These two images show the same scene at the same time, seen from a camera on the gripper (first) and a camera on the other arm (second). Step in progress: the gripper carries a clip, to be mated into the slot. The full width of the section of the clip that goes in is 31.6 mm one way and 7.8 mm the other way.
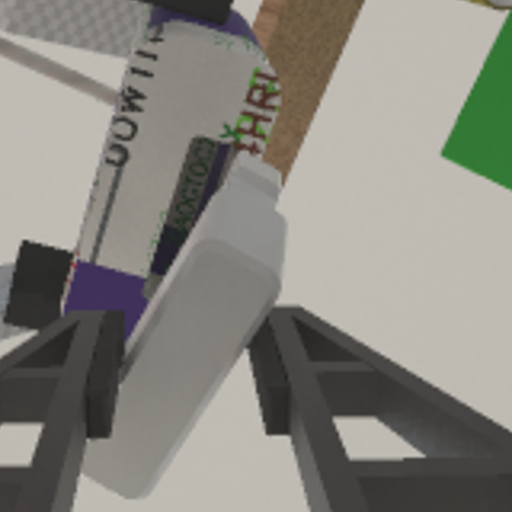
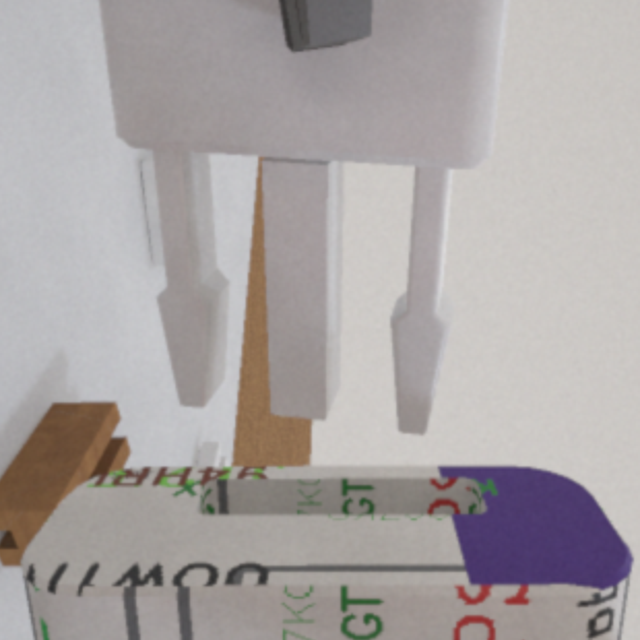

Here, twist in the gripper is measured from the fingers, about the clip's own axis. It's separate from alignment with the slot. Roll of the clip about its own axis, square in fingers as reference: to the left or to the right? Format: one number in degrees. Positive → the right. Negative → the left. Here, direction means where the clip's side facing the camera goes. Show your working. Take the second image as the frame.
Across its leading end, its midline runs from (190, 389) to (429, 417)
Square in the fingers, that would run from (182, 421) to (419, 385)
So it's rolled about 30° to the left
=> -30
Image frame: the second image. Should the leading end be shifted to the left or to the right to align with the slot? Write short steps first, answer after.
Leading end at (306, 402), slot at (341, 495)
Gap along the axis ≈ 10.1 mm
Pushed straight in, it lands at (308, 480)
Its miss has a component of 32.9 px to the left
Scale that way ≈ 8.47 px/mm
Offset = 32.9 / 8.47 = 3.9 mm
=> Right
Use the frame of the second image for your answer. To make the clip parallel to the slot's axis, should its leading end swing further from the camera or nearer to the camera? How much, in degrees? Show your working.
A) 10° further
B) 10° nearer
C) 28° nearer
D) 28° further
If it were straight, the clip would be seen about 69° from end-on
It's seen about 59° from end-on
Its back end leans 69 - 59 = 10° nearer to the camera, so its leading end points further from the camera
=> B
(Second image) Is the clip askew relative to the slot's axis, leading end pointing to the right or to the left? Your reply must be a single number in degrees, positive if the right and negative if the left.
-1
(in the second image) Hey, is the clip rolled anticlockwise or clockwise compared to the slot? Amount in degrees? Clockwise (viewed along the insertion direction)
Clockwise, 11°
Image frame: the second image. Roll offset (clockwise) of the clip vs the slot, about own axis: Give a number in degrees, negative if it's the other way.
11
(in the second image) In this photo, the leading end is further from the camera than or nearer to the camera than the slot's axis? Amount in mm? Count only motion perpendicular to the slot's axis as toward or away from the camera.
Further, 3.8 mm
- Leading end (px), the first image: (218, 232)
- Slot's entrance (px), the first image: (189, 225)
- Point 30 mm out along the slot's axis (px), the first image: (192, 302)
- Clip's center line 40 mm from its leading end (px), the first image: (180, 346)
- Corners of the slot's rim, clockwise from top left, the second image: (207, 478), (475, 478), (489, 514), (193, 515)
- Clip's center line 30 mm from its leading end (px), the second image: (304, 133)
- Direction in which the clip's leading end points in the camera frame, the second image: [-0.02, 0.88, 0.48]
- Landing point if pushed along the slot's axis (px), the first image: (215, 210)
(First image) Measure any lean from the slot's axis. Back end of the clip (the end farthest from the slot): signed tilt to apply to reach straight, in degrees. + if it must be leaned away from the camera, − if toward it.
3°
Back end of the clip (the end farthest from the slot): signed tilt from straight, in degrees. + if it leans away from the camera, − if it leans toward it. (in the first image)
-3°
